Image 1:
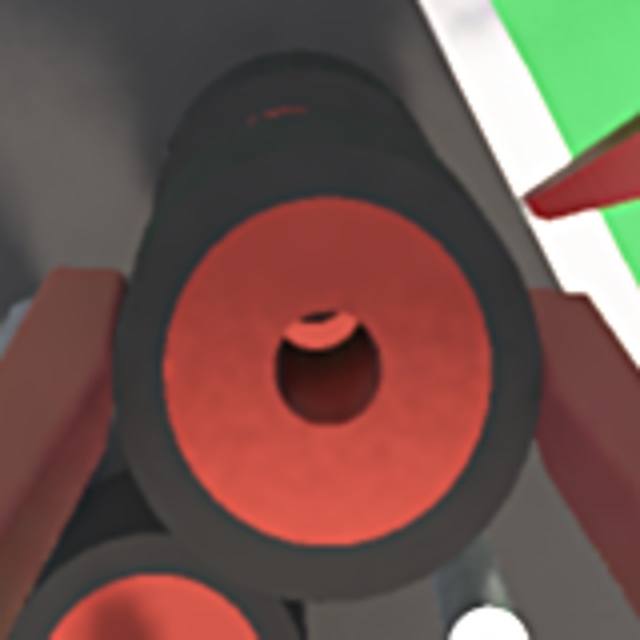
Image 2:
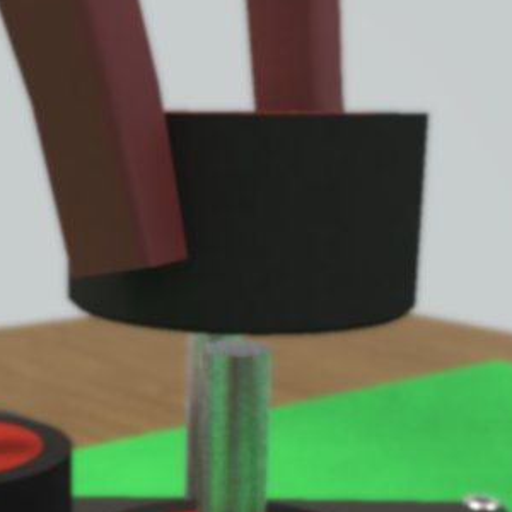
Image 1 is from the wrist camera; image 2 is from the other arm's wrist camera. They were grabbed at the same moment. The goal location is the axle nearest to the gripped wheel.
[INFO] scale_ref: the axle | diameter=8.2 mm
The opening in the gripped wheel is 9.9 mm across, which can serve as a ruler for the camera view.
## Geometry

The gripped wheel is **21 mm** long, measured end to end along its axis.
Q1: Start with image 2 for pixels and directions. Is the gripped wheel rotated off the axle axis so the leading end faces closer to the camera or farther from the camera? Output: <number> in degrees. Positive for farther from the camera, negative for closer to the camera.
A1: 0.0
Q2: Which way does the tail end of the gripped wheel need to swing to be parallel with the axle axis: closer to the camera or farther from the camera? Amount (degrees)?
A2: 0.0 degrees
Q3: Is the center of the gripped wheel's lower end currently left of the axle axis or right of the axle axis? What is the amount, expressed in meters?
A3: 0.0002 m right
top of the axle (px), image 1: (312, 285)
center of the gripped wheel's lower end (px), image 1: (316, 298)
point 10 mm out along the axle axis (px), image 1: (317, 313)
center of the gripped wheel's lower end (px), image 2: (238, 301)
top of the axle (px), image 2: (235, 348)
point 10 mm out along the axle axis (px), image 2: (238, 262)
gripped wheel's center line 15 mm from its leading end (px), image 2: (242, 169)
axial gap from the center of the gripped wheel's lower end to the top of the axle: 0.0055 m
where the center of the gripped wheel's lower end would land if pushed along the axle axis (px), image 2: (237, 348)
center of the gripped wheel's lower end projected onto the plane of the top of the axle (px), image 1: (313, 283)
